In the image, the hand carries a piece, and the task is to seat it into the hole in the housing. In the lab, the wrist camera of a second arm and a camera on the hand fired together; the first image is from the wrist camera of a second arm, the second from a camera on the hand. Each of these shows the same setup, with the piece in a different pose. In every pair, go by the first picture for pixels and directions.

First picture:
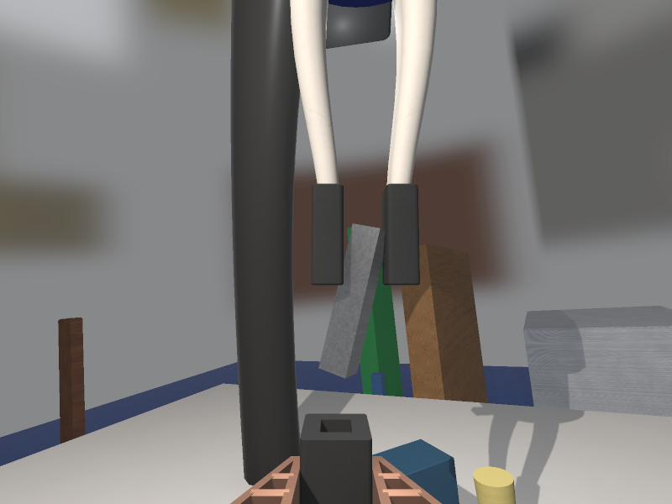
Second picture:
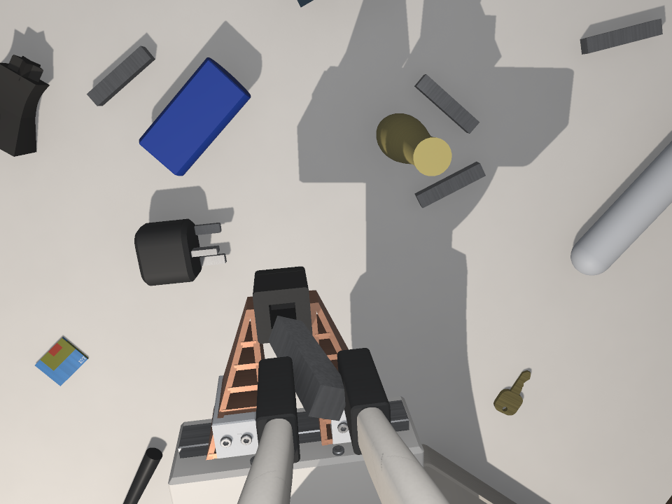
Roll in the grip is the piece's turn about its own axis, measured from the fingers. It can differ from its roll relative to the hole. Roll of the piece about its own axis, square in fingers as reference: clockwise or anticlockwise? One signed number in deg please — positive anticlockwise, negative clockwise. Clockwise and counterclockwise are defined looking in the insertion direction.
-25

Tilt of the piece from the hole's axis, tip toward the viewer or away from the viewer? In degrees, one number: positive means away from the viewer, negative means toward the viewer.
2

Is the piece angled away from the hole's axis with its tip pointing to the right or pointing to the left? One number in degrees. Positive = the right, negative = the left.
-13

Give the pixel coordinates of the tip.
[338, 370]

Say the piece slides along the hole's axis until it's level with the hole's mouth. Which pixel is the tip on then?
[338, 424]

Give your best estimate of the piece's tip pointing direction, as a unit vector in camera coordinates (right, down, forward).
[-0.23, 0.97, -0.04]

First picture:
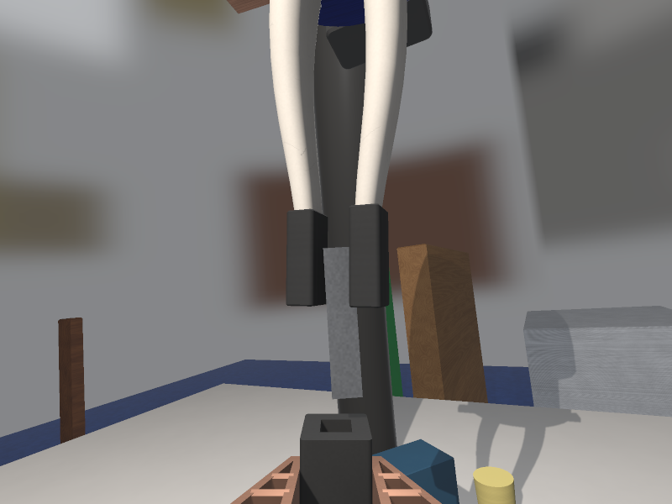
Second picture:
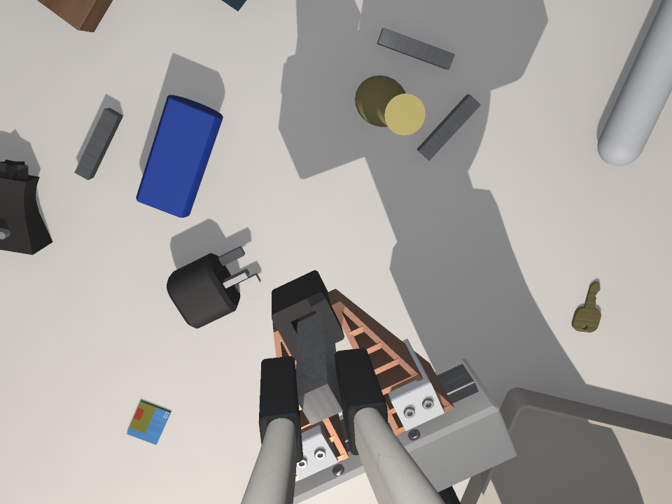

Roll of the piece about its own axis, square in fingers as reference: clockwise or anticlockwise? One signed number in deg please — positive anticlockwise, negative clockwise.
22

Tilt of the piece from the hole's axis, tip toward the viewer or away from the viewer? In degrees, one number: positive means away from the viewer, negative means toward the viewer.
0

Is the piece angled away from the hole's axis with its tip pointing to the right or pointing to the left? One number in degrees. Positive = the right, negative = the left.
4

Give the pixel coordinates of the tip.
[346, 393]

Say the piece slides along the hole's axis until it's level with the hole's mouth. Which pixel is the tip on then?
[346, 422]

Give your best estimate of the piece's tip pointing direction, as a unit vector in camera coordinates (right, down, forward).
[0.06, 0.99, -0.08]
